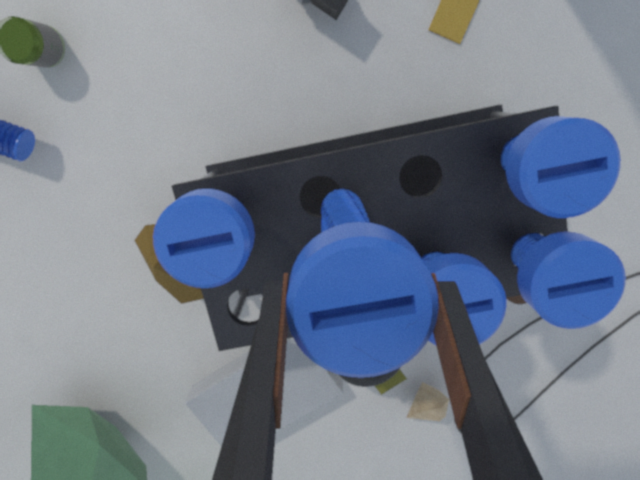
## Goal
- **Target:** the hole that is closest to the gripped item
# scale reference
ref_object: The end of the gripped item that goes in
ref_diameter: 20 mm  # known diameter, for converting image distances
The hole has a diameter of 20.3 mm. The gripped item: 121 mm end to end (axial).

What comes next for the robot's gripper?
Move the gripped item 0.0101 m left and 0.0057 m up in the image. Then slide it straight in.
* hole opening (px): (320, 197)
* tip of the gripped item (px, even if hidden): (341, 209)
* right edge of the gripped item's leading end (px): (360, 209)
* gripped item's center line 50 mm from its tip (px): (347, 236)
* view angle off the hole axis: 11 degrees
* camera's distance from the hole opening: 23.9 cm
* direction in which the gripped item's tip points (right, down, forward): [0.00, -0.27, 0.96]

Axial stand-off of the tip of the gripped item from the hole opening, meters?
Unclear from nearly end-on: roughly 0.0000 to 0.0120 m. A side view would help.
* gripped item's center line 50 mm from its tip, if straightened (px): (347, 236)
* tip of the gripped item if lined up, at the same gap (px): (320, 197)
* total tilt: 0 degrees
